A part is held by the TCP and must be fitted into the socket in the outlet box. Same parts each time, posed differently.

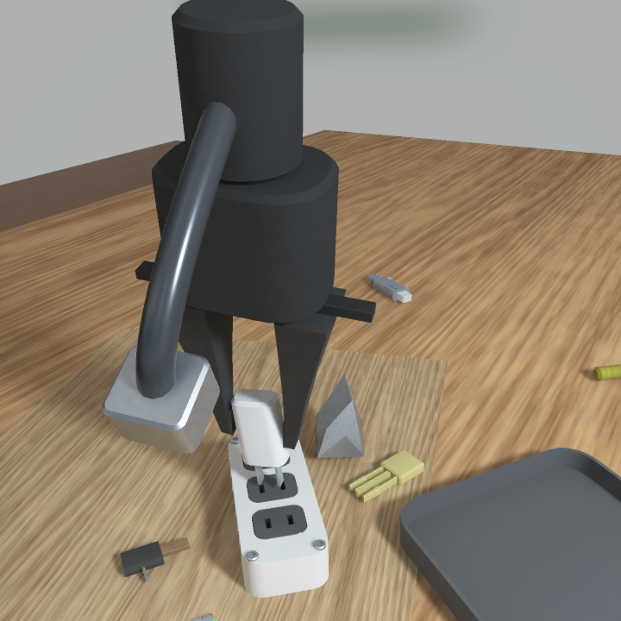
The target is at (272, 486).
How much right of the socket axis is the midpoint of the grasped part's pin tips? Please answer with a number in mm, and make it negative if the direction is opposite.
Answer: -0.4
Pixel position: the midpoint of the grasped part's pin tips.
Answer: (271, 482)

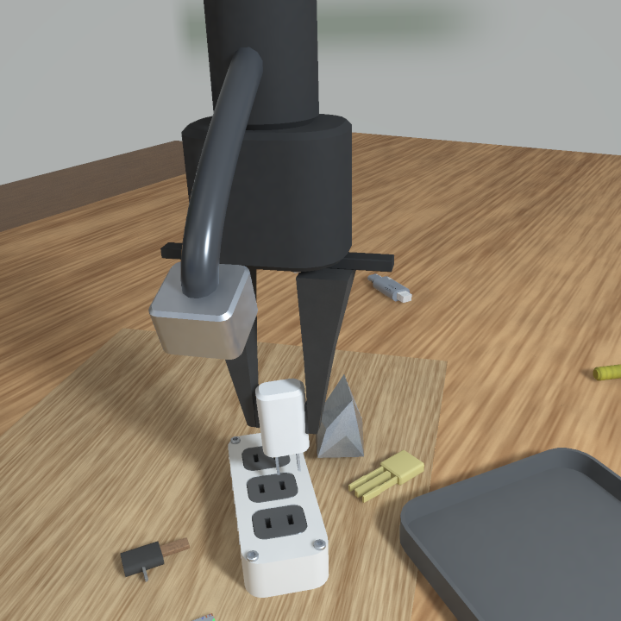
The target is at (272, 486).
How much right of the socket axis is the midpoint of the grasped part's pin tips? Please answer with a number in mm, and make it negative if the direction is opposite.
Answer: 10.6
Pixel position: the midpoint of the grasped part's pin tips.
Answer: (288, 469)

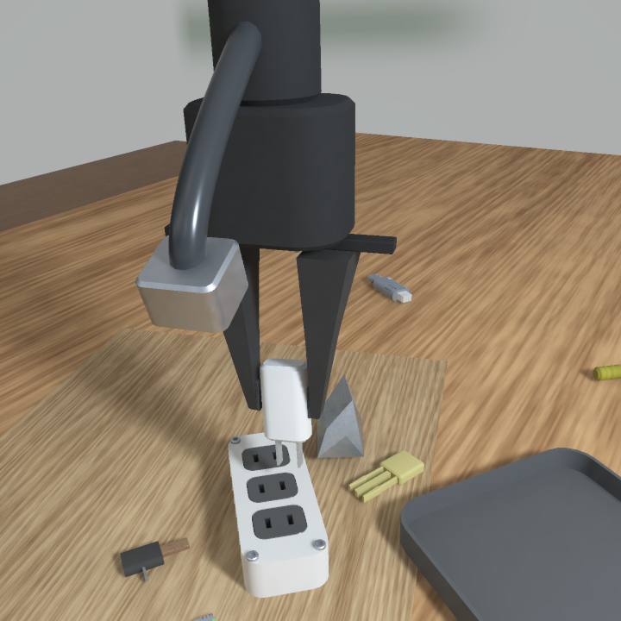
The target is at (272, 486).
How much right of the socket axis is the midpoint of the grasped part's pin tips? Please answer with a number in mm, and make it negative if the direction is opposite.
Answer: 11.5
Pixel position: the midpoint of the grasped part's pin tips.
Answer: (290, 464)

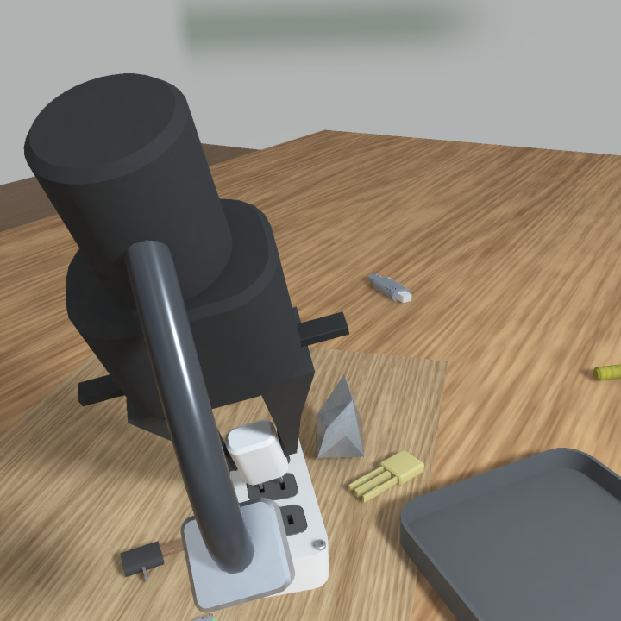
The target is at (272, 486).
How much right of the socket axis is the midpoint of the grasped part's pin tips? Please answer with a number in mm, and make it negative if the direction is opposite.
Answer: -0.3
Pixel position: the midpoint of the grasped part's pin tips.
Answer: (271, 481)

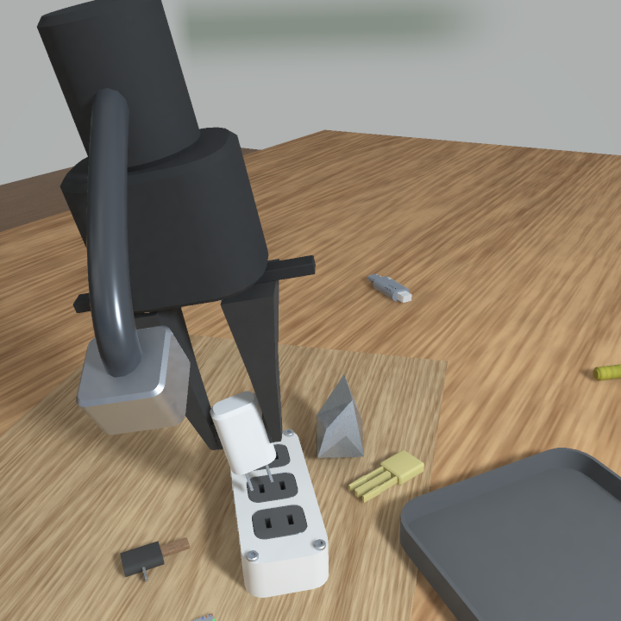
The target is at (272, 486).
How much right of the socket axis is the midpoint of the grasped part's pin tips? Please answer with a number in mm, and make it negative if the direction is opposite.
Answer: -6.4
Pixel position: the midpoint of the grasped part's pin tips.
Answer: (261, 483)

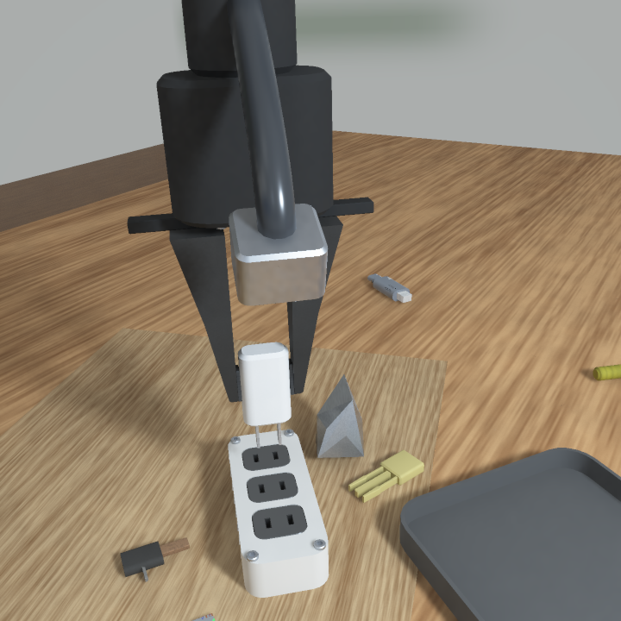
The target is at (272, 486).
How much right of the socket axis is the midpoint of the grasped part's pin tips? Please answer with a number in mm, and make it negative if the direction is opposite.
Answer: -0.1
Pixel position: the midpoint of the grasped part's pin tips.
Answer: (269, 443)

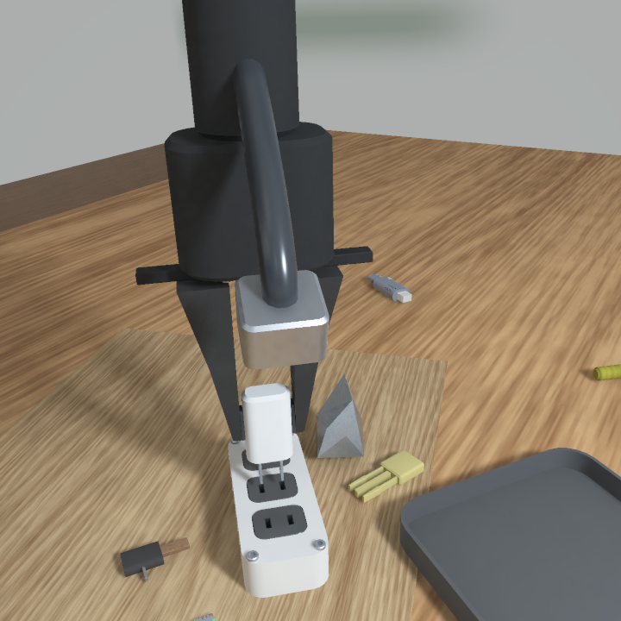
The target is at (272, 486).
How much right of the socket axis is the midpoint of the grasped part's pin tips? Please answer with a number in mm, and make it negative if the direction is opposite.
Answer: 0.0
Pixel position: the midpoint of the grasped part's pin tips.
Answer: (271, 479)

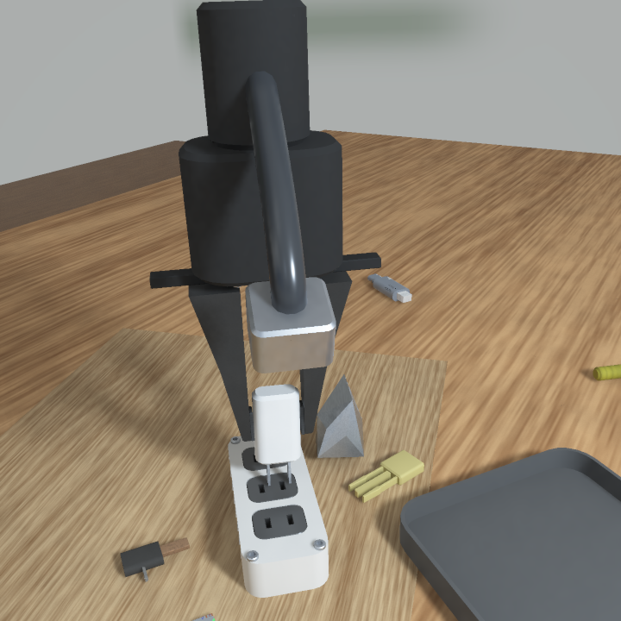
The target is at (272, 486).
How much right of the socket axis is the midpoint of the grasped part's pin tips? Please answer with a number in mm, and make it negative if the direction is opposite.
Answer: 4.5
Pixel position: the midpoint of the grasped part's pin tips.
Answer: (279, 481)
